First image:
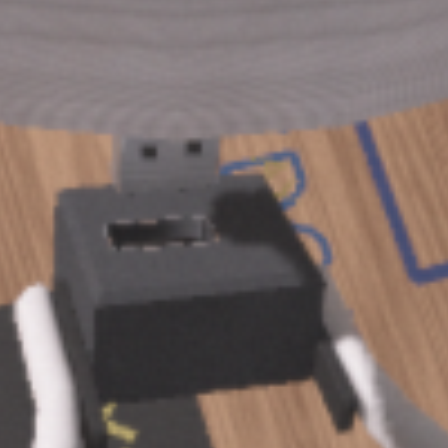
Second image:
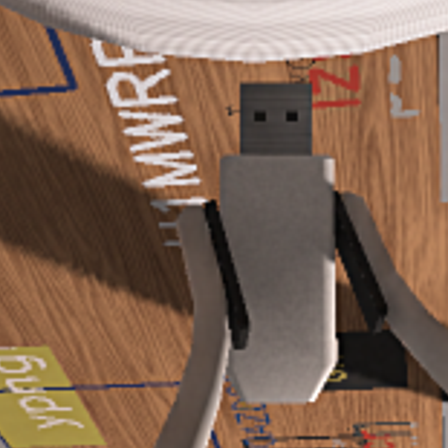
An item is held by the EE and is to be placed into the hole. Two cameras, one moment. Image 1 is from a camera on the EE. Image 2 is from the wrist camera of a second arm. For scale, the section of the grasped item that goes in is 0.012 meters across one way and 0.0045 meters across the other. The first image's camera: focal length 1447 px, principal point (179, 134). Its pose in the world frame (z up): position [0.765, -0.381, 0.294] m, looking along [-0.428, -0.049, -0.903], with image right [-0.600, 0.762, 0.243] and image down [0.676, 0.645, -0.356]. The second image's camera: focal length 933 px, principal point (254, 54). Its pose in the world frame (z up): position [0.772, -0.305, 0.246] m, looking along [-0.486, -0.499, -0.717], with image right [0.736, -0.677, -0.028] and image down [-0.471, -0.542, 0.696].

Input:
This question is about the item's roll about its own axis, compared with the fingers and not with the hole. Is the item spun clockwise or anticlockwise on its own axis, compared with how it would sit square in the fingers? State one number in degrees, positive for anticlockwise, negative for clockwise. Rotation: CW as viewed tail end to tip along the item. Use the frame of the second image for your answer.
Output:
15

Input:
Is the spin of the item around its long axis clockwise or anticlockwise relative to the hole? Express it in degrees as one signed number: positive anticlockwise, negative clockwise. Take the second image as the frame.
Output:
0

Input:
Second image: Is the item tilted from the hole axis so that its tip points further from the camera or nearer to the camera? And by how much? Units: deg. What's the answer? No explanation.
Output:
0°

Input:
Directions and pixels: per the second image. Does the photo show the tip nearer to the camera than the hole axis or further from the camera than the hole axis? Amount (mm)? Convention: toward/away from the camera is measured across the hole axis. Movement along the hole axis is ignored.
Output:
further, 0.1 mm
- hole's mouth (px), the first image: (160, 233)
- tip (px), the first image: (163, 181)
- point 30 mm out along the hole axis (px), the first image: (178, 7)
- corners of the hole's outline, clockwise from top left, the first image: (104, 225), (205, 216), (217, 240), (113, 250)
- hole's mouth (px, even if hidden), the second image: (274, 40)
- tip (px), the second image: (275, 83)
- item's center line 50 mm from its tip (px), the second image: (277, 391)
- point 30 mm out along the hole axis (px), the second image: (275, 220)
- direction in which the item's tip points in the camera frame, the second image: [0.00, -0.99, 0.12]
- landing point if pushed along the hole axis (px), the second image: (275, 40)
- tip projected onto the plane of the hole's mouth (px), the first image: (159, 232)
